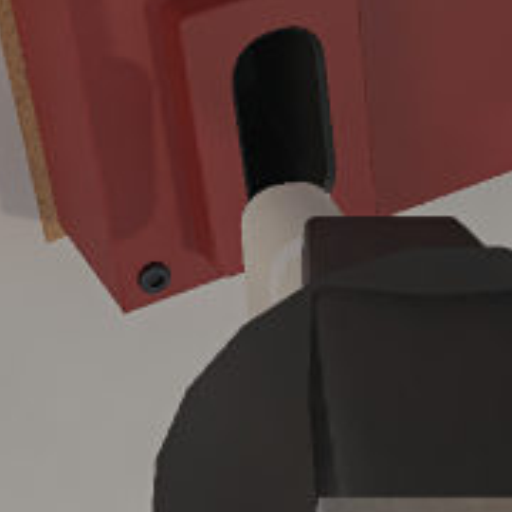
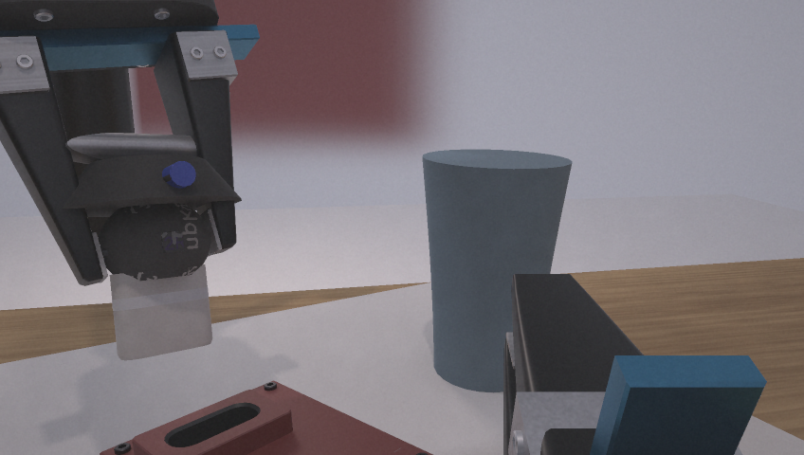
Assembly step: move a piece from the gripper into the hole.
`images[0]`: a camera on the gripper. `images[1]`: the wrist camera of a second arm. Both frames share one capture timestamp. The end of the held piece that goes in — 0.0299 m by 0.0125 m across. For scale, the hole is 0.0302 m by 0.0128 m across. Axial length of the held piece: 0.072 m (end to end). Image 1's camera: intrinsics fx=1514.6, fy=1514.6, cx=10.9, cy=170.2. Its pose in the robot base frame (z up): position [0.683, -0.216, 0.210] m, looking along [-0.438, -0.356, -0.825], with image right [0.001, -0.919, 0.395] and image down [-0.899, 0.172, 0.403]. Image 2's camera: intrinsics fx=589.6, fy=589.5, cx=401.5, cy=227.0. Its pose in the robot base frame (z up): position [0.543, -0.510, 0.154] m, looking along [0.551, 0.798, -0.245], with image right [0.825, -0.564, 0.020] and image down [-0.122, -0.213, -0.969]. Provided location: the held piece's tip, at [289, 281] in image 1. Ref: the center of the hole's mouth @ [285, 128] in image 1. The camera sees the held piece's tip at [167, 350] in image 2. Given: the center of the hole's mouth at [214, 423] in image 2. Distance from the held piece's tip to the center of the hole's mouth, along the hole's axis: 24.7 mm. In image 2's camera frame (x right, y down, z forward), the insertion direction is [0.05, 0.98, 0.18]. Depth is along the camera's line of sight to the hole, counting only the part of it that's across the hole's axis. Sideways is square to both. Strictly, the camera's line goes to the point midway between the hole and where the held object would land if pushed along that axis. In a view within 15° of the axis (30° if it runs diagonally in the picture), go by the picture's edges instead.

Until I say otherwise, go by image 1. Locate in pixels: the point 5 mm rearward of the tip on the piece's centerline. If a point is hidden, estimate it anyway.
[300, 298]

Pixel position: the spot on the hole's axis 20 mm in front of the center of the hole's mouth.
[354, 189]

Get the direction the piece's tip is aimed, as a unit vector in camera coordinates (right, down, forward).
[-0.11, -0.40, 0.91]

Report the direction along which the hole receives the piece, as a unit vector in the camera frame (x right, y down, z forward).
[-0.31, -0.43, 0.85]

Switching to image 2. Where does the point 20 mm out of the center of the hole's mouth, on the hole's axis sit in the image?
[207, 367]

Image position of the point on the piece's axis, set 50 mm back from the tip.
[152, 201]

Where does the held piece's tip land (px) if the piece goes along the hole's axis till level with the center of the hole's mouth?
[176, 419]

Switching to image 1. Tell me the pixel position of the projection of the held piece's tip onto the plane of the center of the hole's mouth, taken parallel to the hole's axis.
[210, 197]

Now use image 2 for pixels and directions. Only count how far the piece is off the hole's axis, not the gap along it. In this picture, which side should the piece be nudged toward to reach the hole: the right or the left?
It should be nudged toward the right.

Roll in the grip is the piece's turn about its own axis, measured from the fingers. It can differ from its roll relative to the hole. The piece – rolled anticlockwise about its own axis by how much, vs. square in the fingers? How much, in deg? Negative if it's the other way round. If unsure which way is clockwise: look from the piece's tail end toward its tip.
7

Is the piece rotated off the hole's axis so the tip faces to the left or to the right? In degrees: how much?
left, 1°

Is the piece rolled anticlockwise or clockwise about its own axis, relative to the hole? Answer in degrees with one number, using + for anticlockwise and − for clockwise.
-5

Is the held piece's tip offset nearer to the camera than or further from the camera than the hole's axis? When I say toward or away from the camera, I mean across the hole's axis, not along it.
further

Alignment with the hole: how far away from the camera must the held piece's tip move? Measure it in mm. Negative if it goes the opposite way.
-8.9

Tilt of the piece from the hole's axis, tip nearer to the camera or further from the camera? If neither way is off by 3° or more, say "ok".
nearer

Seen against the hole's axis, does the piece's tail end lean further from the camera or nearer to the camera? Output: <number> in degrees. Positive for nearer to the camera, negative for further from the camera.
-13

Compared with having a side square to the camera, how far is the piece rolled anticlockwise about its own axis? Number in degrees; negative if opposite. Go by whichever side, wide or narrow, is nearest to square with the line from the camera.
18
